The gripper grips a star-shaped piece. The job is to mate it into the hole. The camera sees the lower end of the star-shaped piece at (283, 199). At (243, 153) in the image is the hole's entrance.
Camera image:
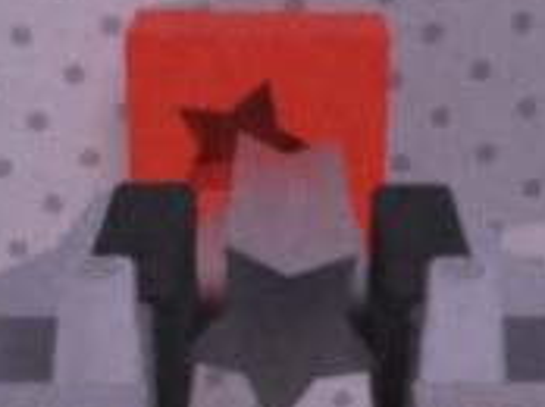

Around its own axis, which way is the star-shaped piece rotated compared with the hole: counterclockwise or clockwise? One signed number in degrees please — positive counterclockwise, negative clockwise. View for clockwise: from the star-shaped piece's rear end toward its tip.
-22
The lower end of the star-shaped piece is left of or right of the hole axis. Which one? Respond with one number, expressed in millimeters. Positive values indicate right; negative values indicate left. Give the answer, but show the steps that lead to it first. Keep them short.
Tip at (283, 199), hole at (243, 153)
Gap along the axis ≈ 25.6 mm
Pushed straight in, it lands at (284, 137)
Its miss has a component of 39.8 px right
Scale that way ≈ 6.15 px/mm
Offset = 39.8 / 6.15 = 6.5 mm
Answer: 6.5
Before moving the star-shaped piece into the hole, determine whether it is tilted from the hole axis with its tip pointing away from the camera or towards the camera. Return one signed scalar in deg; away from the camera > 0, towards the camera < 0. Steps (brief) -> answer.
If it were straight, the star-shaped piece would be seen about 23° from end-on
It's seen about 20° from end-on
Its rear end leans 23 - 20 = 3° towards the camera, so its tip points away from the camera
Answer: 3
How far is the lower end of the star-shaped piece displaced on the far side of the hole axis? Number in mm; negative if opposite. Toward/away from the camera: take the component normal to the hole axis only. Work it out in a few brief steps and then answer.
Tip at (283, 199), hole at (243, 153)
Gap along the axis ≈ 25.6 mm
Pushed straight in, it lands at (284, 137)
Its miss has a component of 17.6 px towards the camera
Scale that way ≈ 5.76 px/mm
Offset = 17.6 / 5.76 = 3.1 mm
Answer: -3.1
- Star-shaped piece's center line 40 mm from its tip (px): (283, 329)
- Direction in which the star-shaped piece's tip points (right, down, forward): [-0.06, -0.24, 0.97]
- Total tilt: 3°
